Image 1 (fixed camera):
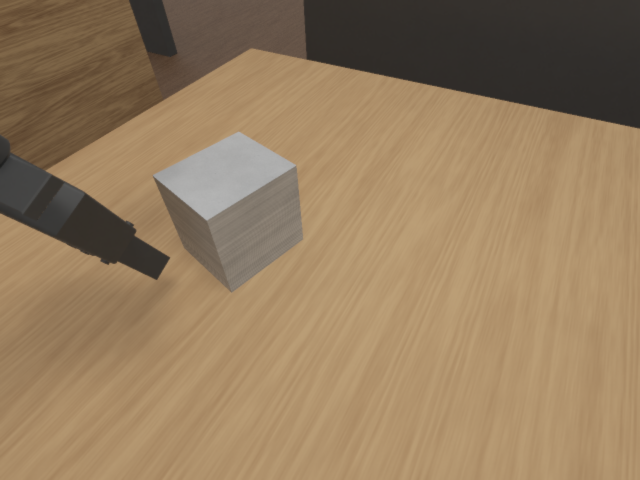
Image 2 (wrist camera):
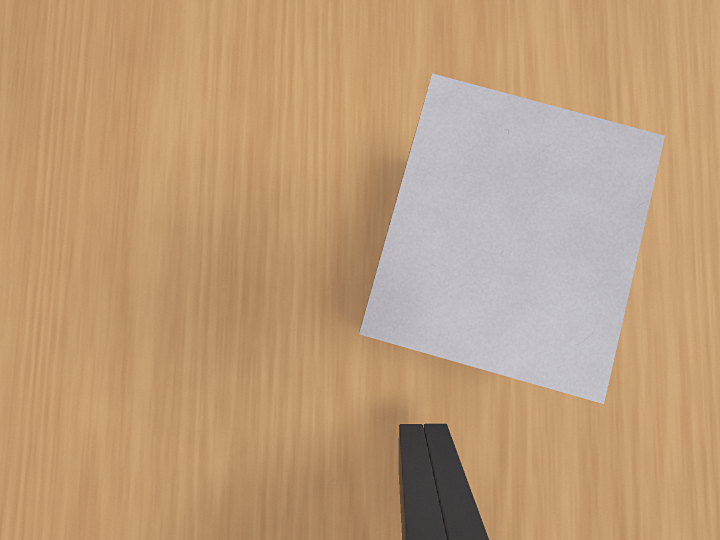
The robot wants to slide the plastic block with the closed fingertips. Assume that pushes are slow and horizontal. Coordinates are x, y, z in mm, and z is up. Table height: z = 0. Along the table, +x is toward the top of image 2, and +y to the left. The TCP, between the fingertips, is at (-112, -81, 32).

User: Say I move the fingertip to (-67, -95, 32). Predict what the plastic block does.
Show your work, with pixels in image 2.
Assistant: The push goes from (422, 446) to (460, 310).
In image 2, it goes mostly up.
The center of mass is at (480, 252).
The push's line passes through the center of mass.
Pushing up, through the center of mass, slides it with almost no turn.
Answer: It slides along with almost no turn.

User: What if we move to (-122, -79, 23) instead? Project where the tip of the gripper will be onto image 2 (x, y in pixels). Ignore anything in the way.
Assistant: (412, 467)
